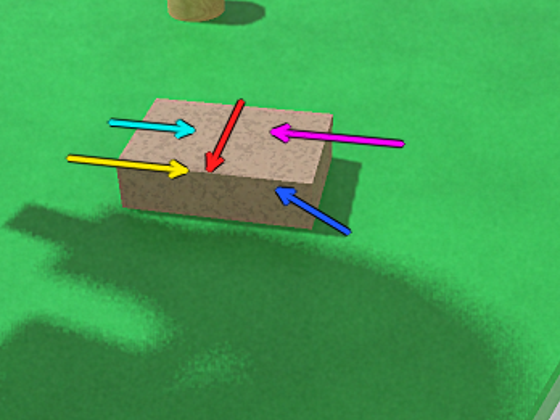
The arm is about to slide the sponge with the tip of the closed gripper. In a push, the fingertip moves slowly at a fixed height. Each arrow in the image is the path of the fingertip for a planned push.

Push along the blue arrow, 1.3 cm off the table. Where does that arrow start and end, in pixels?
From (347, 232) to (278, 190)

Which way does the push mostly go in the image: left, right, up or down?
left

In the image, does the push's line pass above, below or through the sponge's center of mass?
Through it

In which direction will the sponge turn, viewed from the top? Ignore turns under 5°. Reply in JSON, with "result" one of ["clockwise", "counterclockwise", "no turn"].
{"result": "no turn"}
